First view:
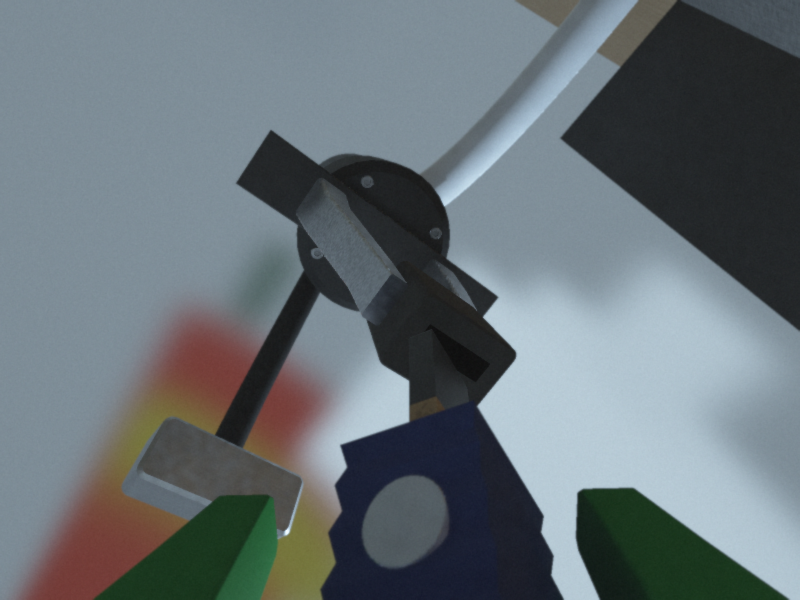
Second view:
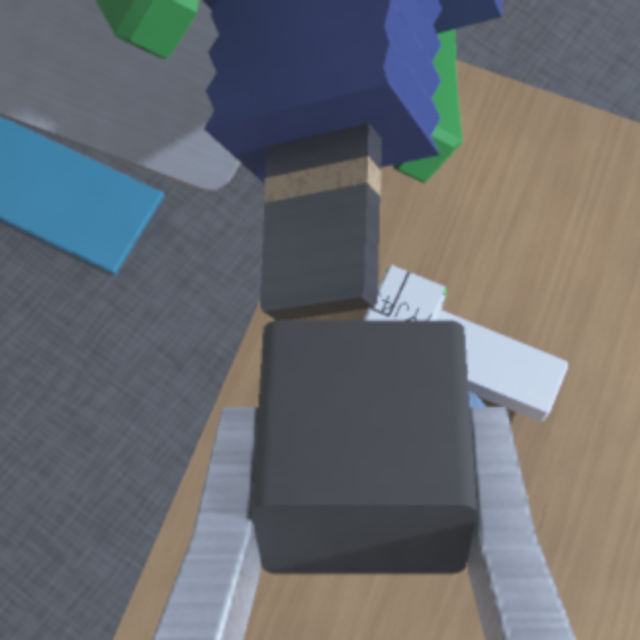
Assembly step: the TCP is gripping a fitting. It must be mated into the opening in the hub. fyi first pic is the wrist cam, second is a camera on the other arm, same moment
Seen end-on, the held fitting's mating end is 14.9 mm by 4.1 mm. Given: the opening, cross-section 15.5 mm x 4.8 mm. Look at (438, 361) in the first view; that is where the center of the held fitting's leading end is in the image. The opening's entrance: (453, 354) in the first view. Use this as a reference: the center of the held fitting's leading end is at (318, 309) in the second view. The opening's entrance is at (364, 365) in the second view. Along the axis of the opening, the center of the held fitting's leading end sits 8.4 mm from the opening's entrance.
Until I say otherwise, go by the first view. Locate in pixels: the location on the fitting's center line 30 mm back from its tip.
(452, 531)
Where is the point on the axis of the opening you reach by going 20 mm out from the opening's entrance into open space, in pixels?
(490, 409)
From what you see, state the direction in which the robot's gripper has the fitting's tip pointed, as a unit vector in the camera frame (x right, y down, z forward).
[0.01, -0.58, 0.82]
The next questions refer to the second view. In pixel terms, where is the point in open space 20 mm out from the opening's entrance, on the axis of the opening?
(364, 247)
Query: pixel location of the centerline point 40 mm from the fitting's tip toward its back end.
(327, 30)
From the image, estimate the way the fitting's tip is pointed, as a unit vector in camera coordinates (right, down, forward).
[-0.03, 0.98, -0.18]
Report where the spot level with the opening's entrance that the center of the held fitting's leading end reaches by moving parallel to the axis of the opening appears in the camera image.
(316, 361)
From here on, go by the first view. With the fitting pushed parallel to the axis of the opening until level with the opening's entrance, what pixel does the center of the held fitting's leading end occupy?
(427, 342)
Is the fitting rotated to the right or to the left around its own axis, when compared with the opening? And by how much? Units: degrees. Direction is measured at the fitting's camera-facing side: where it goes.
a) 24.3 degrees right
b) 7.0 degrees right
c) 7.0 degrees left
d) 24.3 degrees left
a
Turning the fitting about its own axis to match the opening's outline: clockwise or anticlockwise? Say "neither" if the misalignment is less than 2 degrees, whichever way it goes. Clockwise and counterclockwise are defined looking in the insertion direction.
anticlockwise
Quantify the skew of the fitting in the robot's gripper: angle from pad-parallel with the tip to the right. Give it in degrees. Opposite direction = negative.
0.0
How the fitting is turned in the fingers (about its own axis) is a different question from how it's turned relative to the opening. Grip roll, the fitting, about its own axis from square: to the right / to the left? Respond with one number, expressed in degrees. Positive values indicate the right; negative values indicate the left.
-24.4
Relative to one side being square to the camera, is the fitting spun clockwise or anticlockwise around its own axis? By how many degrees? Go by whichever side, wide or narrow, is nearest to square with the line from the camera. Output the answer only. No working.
anticlockwise, 21.0 degrees
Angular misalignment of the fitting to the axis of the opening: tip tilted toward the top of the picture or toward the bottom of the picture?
up
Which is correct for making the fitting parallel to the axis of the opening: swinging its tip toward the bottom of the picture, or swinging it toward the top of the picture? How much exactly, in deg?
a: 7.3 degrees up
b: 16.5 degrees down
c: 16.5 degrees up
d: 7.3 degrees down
b
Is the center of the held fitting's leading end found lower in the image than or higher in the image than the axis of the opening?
higher
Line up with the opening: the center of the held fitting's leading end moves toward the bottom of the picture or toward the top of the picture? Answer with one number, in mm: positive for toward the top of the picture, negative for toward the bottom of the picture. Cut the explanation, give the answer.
-2.9
